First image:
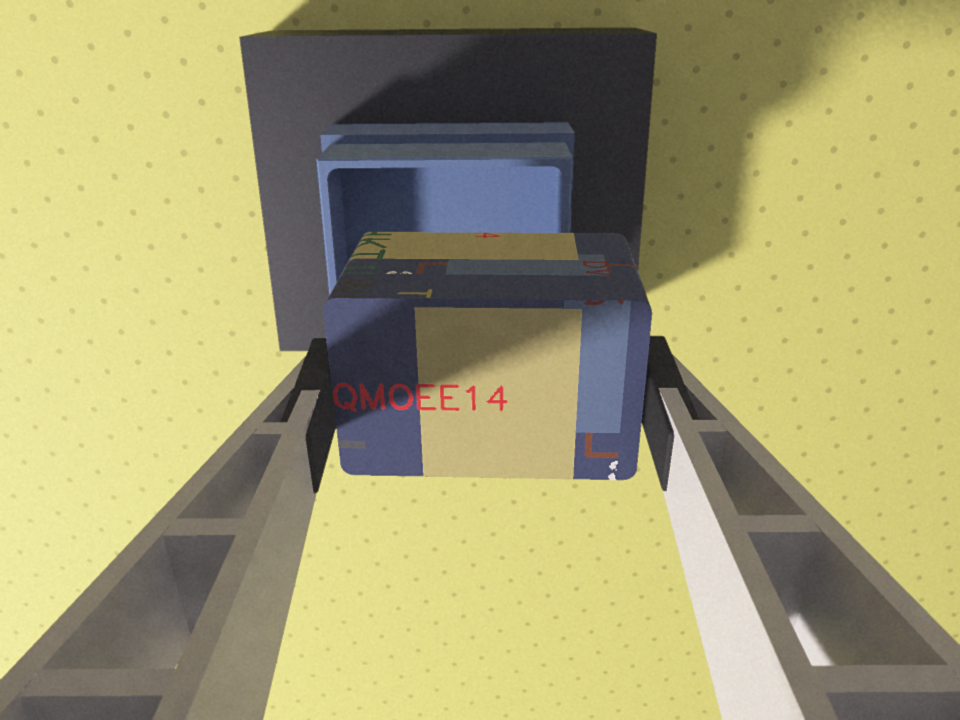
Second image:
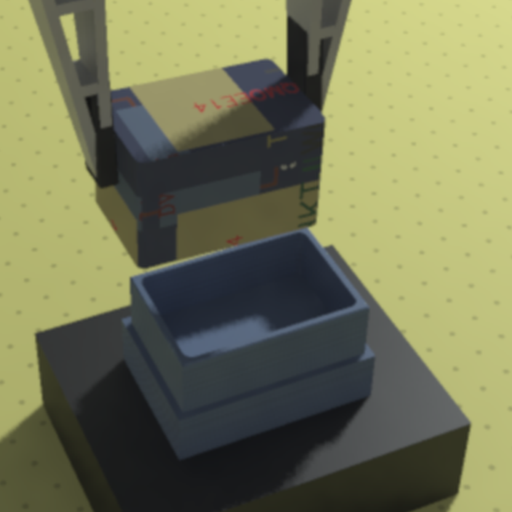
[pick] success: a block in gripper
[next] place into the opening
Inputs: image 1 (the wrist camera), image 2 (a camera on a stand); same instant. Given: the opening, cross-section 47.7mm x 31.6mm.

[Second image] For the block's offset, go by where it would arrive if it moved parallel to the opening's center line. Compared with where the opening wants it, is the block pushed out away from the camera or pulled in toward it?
Pushed out
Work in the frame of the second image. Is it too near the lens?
No
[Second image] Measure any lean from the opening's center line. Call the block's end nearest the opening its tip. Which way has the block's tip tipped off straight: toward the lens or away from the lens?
Toward the lens, by 3.0°.
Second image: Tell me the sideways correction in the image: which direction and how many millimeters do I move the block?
Right, 11.0 mm
